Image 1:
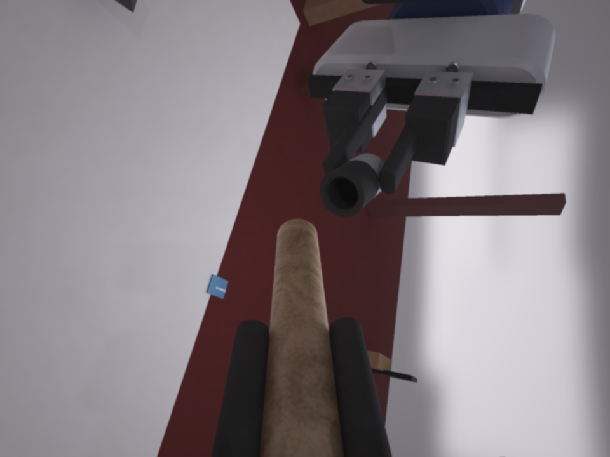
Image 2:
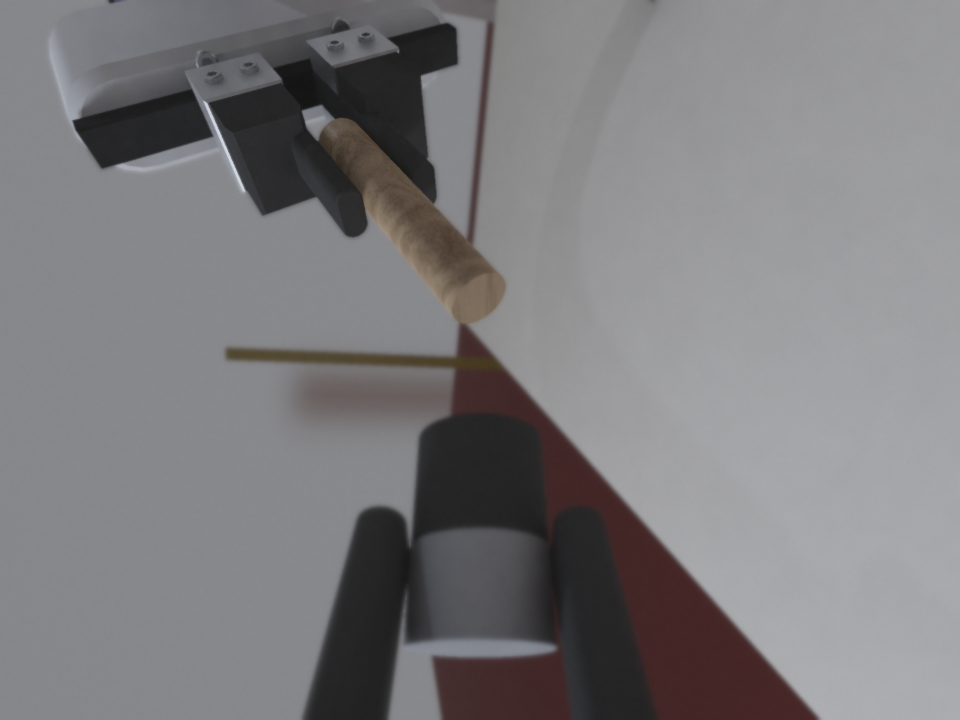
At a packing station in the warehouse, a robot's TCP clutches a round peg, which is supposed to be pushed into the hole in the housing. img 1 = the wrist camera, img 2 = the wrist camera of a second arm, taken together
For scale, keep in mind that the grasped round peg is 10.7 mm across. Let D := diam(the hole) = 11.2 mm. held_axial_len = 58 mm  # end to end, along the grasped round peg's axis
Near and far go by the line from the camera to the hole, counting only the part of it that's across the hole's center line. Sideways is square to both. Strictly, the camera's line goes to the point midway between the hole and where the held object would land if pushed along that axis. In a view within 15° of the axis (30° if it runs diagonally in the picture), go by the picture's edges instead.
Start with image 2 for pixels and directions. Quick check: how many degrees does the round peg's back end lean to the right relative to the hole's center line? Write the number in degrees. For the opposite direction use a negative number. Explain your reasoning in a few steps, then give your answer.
Tip at (479, 299)
50 mm back along its center line: (355, 158)
If it were straight, that would be at (479, 130)
The difference has a component of 122.2 px to the left
At about 4.55 px/mm, that's 122.2 / 4.55 = 26.9 mm
Its back end leans asin(26.9 / 50) = 33° that way, so its tip points to the right
Final answer: -33

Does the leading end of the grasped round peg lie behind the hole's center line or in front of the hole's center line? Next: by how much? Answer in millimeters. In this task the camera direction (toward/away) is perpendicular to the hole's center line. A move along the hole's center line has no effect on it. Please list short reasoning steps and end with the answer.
Image 2: tip at (479, 299), hole at (479, 442)
Image 1: tip at (297, 236), hole at (341, 194)
Let g be the gap along the axis, d the offset away from image 2's camera, and s the offset to the right in image 2
s ≈ -0.1 mm
In image 2 it looks 23.6 mm out along the axis: 0.9 g - 0.44 d = 23.6
In image 1 it looks 16.0 mm out along the axis: 0.53 g + 0.6 d + 0.6 s = 16.0
Solving: g = 27.5 mm, d = 2.5 mm
Final answer: Behind, 2.5 mm

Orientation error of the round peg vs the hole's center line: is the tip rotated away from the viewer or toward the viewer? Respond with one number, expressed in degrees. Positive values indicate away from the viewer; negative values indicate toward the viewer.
-2
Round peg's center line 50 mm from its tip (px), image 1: (301, 428)
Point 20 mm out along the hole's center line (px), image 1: (311, 217)
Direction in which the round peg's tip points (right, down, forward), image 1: [-0.03, -0.50, 0.86]
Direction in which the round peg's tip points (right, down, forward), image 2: [0.54, 0.67, -0.51]
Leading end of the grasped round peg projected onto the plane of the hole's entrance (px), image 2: (479, 450)
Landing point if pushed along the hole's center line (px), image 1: (341, 201)

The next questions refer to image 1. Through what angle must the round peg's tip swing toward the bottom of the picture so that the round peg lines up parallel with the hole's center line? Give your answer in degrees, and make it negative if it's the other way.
24

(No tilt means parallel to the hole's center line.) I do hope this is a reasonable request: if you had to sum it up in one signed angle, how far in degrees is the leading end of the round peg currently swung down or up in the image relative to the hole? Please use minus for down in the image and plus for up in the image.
+24°
